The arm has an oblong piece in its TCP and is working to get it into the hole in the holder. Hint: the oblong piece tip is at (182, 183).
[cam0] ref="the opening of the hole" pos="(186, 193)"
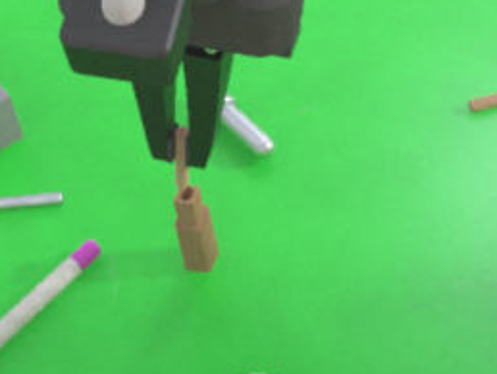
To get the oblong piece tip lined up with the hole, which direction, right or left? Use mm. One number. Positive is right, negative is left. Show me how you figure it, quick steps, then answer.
Tip at (182, 183), hole at (186, 193)
Gap along the axis ≈ 8.2 mm
Pushed straight in, it lands at (185, 195)
Its miss has a component of 1.1 px left
Scale that way ≈ 2.28 px/mm
Offset = 1.1 / 2.28 = 0.5 mm
Answer: 0.5
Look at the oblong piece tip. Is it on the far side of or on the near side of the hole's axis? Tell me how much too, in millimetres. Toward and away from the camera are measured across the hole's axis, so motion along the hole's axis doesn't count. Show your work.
Tip at (182, 183), hole at (186, 193)
Gap along the axis ≈ 8.2 mm
Pushed straight in, it lands at (185, 195)
Its miss has a component of 1.8 px to the near side
Scale that way ≈ 1.63 px/mm
Offset = 1.8 / 1.63 = 1.1 mm
Answer: 1.1 mm to the near side
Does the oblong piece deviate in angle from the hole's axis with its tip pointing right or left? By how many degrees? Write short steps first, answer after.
Tip at (182, 183)
30 mm back along its center line: (182, 133)
If it were straight, that would be at (170, 134)
The difference has a component of 11.5 px right
At about 2.37 px/mm, that's 11.5 / 2.37 = 4.9 mm
Its top leans asin(4.9 / 30) = 9° that way, so its tip points left
Answer: 9 degrees left
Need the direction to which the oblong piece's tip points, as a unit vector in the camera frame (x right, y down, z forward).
[-0.05, 0.78, 0.62]
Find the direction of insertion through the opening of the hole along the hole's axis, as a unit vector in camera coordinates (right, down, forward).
[0.11, 0.78, 0.62]
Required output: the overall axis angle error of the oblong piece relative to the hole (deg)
9
